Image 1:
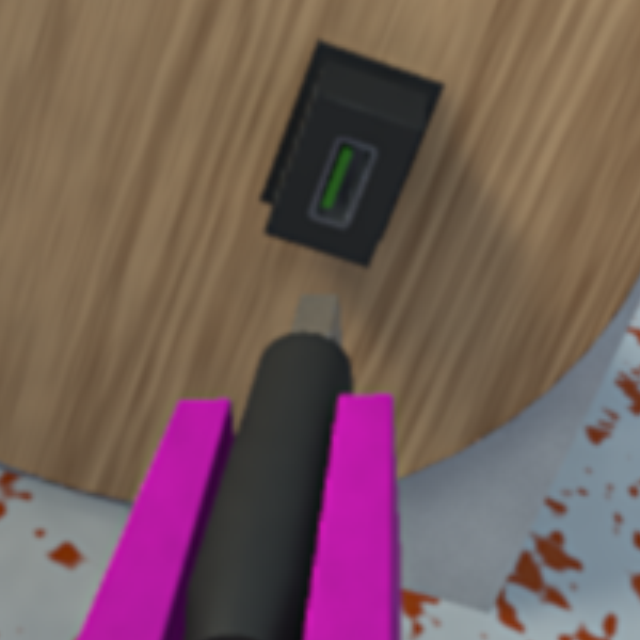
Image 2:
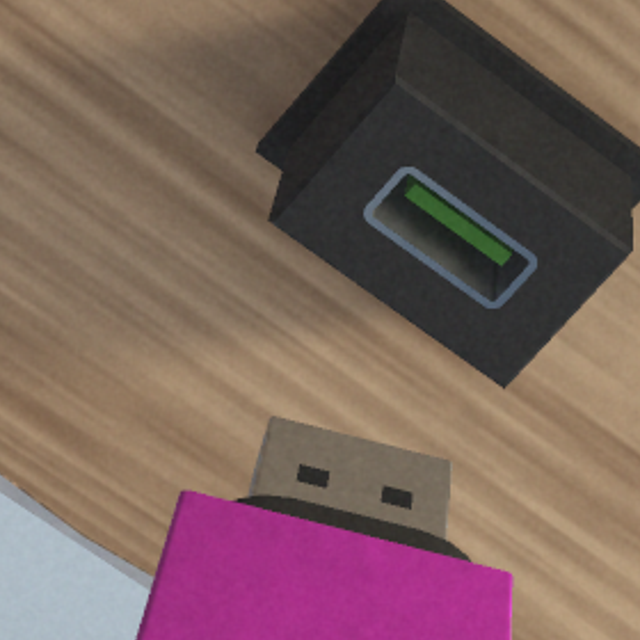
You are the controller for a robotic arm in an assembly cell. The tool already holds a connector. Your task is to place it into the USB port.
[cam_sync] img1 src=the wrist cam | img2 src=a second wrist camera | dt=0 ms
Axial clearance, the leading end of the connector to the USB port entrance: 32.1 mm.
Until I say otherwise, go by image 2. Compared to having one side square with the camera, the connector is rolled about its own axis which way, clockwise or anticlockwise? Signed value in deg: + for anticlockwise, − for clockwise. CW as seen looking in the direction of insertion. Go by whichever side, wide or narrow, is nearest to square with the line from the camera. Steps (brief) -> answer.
Across its tip, its midline runs from [261, 442] to [444, 488]
Square to the camera, that would run from [259, 453] to [446, 478]
So it's rolled about 8° clockwise
Answer: -8
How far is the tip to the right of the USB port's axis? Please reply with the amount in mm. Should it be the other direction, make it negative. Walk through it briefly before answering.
Tip at [353, 465], USB port at [450, 238]
Gap along the axis ≈ 32.1 mm
Pushed straight in, it lands at [396, 226]
Its miss has a component of 55.7 px to the left
Scale that way ≈ 12.94 px/mm
Offset = 55.7 / 12.94 = 4.3 mm
Answer: -4.3
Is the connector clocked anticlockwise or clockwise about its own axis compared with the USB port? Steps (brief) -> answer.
Across its tip, its midline runs from [261, 442] to [444, 488]
Matched to the USB port, that would run from [278, 413] to [427, 517]
So it's rolled about 22° anticlockwise
Answer: Anticlockwise
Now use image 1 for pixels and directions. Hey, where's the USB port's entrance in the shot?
[342, 183]
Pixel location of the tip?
[323, 338]
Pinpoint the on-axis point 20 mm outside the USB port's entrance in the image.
[328, 254]
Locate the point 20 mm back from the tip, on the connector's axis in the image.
[297, 448]
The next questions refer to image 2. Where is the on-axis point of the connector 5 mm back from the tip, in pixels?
[346, 511]
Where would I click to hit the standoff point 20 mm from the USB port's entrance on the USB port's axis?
[433, 377]
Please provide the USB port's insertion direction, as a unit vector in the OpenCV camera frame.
[-0.01, -0.32, 0.95]
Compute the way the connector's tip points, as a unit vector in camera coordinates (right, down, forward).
[-0.03, -0.29, 0.96]
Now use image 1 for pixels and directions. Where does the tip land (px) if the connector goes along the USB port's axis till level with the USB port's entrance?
[346, 210]
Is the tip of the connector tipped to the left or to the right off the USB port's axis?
Right
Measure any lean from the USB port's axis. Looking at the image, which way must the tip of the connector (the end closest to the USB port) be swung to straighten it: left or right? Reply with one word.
left
